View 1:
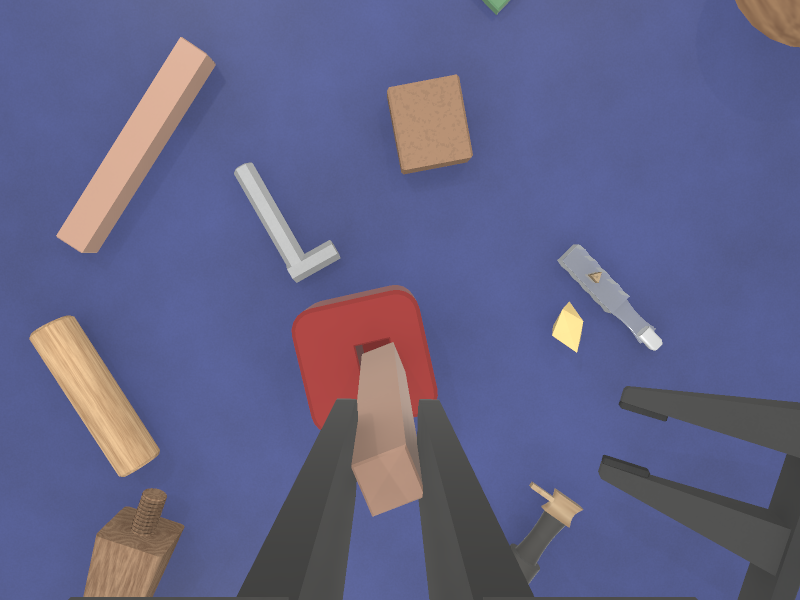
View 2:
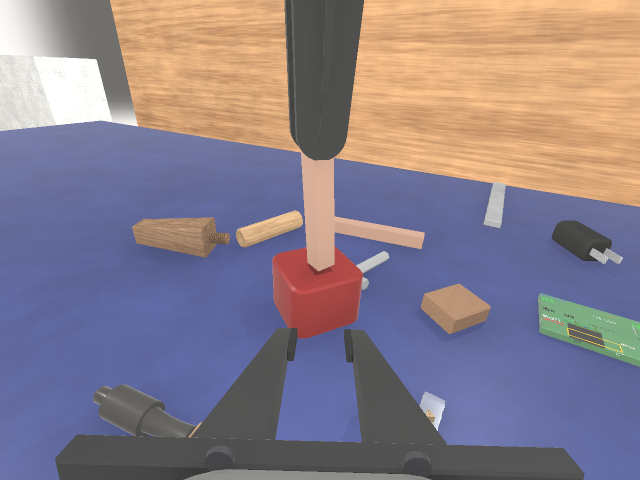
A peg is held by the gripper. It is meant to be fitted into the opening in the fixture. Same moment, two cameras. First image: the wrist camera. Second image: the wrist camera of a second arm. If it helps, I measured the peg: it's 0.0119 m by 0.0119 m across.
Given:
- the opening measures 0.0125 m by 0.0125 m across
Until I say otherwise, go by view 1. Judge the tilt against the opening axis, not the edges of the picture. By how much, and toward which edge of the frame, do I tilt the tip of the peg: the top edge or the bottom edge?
4.2° toward the bottom edge

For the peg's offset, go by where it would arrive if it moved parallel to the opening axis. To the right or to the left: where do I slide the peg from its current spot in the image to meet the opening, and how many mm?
To the left, 2.9 mm

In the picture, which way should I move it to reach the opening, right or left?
left

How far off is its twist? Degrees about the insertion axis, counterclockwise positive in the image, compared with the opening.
+8.7

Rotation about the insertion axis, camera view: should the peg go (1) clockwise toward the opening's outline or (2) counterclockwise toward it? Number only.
1

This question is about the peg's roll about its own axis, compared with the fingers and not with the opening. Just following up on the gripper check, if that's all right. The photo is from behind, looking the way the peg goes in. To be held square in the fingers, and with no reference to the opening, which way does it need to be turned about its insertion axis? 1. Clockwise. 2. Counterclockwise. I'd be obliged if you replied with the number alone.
1
